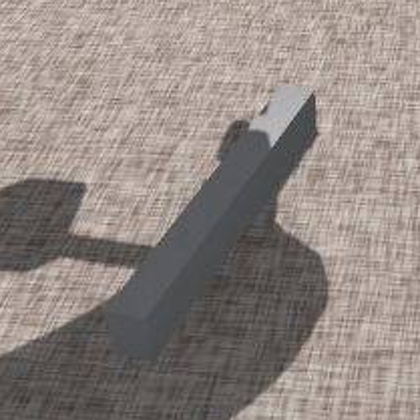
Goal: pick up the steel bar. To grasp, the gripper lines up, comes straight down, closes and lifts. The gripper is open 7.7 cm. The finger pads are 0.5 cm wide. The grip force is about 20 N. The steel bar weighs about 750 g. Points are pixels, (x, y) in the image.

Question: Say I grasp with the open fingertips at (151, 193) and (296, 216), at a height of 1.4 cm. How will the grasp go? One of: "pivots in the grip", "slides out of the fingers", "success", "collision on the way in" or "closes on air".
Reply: success
